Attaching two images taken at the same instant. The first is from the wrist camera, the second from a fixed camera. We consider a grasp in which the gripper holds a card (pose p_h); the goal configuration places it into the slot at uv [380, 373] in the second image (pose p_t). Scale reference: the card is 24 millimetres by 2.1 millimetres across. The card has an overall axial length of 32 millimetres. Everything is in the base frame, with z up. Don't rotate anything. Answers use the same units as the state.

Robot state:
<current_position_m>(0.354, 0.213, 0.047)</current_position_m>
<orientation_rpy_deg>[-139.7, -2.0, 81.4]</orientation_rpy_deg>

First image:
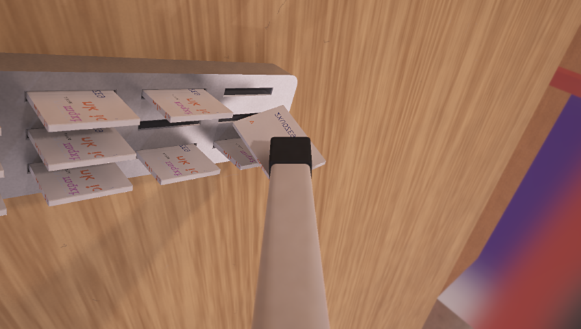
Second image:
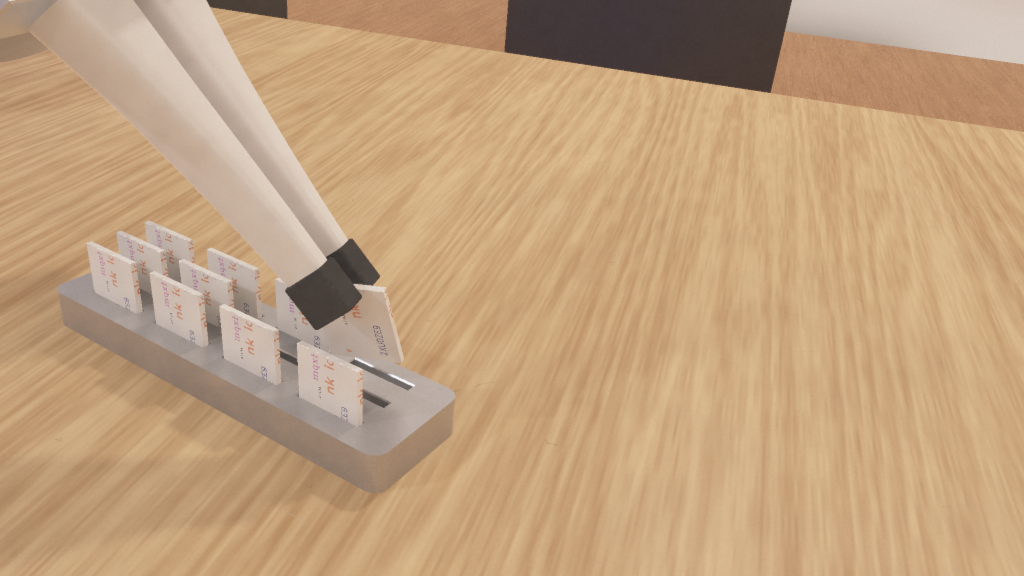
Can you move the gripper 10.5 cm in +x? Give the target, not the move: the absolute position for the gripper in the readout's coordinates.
(0.459, 0.213, 0.047)
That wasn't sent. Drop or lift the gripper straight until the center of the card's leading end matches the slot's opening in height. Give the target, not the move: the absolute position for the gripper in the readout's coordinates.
(0.354, 0.213, 0.038)
